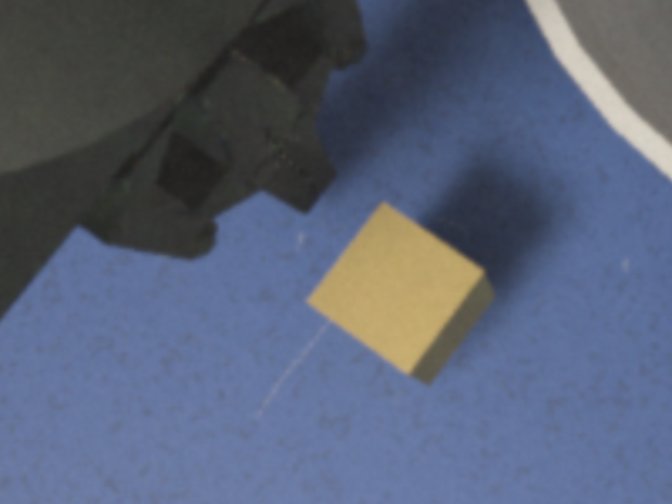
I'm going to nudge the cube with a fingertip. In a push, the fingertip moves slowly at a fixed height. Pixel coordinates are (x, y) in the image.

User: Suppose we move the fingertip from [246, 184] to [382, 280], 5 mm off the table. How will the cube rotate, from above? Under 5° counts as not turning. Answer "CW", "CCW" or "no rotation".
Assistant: no rotation

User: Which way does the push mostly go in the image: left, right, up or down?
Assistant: right
